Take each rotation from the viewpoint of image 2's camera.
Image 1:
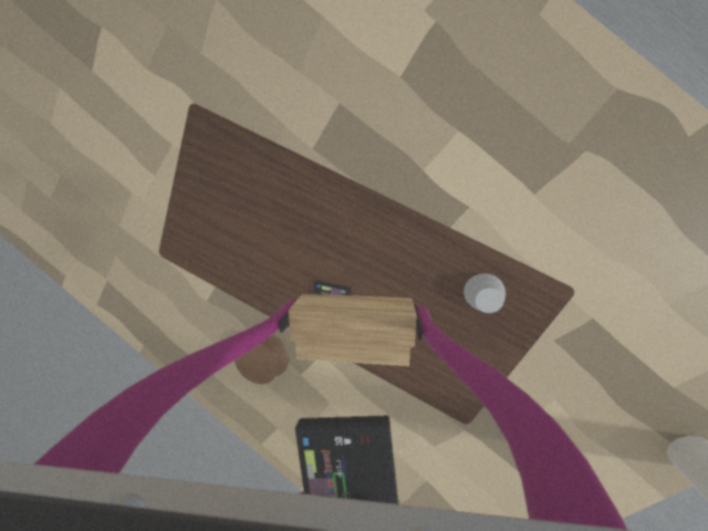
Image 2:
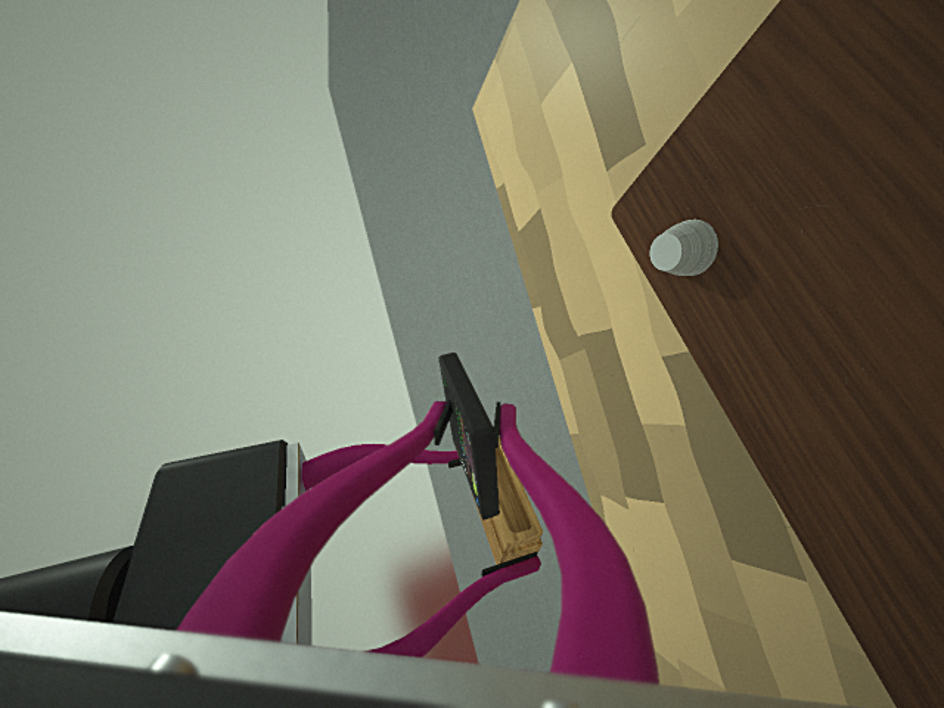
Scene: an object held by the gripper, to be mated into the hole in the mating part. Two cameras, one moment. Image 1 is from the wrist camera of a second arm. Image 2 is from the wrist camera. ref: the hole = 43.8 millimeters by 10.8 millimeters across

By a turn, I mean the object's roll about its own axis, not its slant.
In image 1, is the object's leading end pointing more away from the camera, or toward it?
Toward
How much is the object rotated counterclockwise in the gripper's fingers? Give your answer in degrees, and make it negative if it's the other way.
24
